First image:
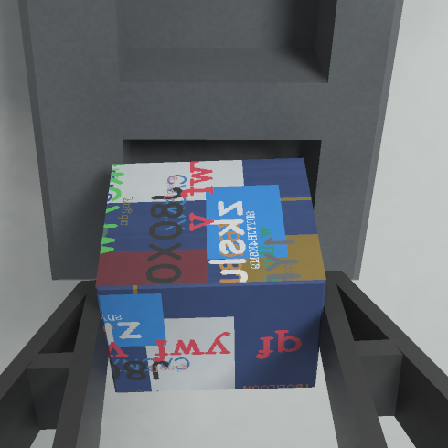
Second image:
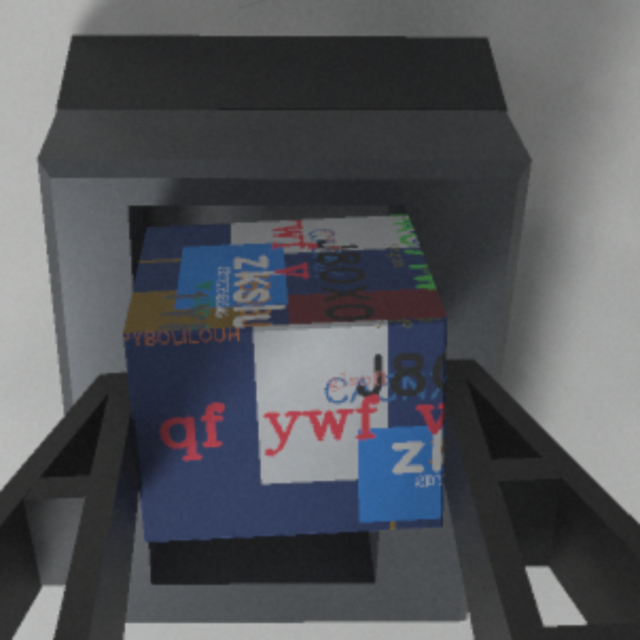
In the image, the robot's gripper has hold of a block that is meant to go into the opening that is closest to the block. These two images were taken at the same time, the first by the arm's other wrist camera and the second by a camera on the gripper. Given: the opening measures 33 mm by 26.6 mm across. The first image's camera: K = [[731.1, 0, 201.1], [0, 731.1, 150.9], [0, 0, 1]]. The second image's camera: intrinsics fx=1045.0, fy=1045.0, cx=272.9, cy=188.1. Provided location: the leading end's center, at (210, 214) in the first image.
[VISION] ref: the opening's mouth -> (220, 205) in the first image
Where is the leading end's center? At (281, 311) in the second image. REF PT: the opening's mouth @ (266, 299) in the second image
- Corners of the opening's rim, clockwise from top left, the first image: (122, 139), (321, 139), (307, 264), (128, 264)
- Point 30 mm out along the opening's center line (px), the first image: (228, 329)
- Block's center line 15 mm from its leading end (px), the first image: (211, 281)
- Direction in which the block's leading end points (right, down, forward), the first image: [-0.01, -0.62, 0.78]
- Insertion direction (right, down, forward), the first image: [-0.02, -0.52, 0.86]
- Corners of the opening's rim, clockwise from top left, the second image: (127, 205), (405, 205), (391, 383), (138, 384)
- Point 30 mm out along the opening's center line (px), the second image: (269, 468)
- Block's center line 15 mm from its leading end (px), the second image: (285, 375)
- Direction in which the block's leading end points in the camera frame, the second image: [-0.02, -0.35, 0.94]
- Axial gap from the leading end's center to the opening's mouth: 2.8 mm
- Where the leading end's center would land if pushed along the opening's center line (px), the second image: (281, 298)
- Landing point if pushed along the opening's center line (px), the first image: (209, 205)

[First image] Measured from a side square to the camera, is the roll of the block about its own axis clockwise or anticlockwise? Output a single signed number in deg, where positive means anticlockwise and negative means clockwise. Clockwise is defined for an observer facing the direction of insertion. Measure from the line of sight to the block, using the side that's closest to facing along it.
1

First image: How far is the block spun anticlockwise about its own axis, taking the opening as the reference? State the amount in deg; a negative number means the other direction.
3

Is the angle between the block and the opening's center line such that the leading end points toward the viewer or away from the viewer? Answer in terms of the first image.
Toward

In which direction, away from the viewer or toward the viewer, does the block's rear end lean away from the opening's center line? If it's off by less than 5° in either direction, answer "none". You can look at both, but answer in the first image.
Away

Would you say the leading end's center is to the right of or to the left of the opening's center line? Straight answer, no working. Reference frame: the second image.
Right

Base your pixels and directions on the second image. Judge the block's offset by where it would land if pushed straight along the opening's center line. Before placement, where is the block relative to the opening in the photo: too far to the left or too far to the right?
It's too far to the right.
